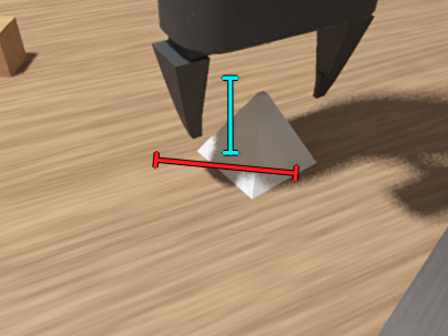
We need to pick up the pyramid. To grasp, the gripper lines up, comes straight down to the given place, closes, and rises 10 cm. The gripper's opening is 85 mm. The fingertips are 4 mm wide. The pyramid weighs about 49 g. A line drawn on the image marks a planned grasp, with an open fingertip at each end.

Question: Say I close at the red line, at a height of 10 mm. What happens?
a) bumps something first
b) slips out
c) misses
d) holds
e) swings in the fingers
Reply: b
